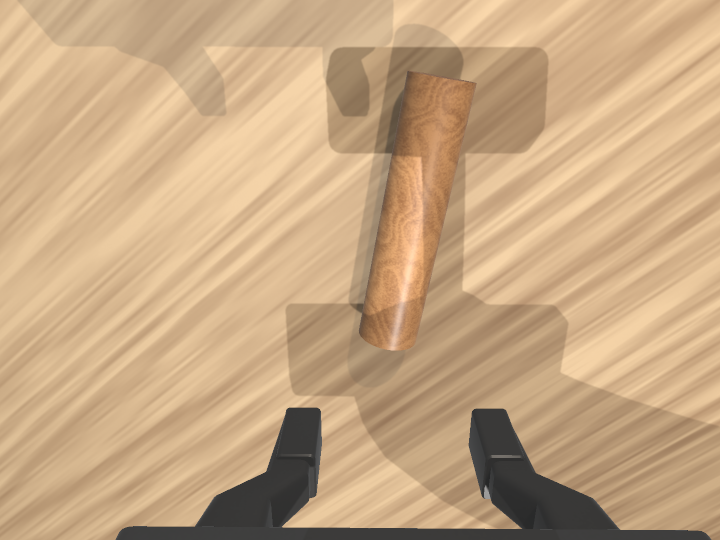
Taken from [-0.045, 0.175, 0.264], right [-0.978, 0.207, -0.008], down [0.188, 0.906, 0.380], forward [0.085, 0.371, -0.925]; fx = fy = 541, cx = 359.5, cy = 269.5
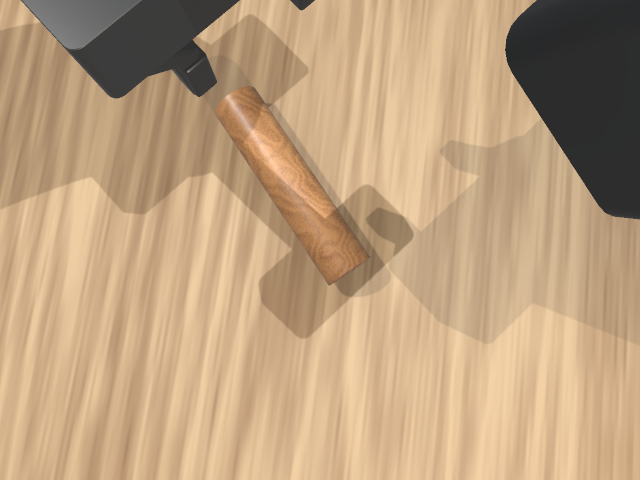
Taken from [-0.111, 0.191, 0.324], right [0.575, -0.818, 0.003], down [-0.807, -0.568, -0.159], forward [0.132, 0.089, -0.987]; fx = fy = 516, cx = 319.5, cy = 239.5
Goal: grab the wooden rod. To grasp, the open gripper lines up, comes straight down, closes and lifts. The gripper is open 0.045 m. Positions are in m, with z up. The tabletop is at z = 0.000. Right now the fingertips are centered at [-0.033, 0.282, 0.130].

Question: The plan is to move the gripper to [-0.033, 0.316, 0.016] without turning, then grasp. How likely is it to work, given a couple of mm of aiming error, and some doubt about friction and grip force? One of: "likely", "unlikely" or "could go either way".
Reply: likely
